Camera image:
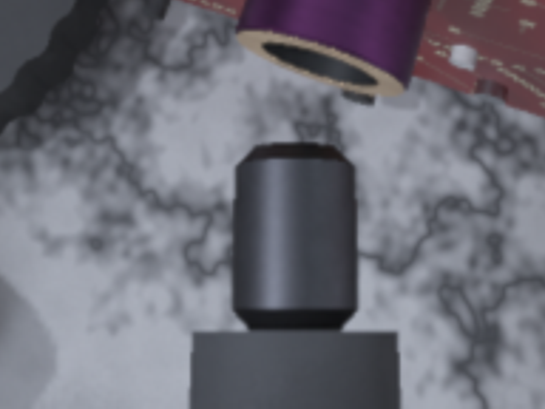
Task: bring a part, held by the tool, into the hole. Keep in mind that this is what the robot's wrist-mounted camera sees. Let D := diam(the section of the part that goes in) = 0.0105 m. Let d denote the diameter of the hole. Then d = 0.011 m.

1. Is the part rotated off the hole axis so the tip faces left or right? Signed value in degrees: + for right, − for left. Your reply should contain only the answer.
-18
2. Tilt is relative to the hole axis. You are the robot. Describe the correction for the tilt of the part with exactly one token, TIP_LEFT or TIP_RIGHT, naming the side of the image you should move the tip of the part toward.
TIP_RIGHT
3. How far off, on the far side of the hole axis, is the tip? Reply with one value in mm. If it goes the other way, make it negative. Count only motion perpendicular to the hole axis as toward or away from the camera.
+1
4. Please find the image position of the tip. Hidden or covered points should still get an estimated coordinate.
[295, 148]
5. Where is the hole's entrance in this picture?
[319, 64]
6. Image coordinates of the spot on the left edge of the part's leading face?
[253, 147]
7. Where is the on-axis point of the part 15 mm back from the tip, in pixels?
[295, 345]
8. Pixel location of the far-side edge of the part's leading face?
[293, 154]
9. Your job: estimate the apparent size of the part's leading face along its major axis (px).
84 px
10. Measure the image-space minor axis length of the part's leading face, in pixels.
13 px
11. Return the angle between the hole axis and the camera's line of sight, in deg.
79°
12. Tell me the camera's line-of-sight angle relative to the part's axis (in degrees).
82°
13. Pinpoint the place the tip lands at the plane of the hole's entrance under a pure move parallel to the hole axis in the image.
[319, 67]
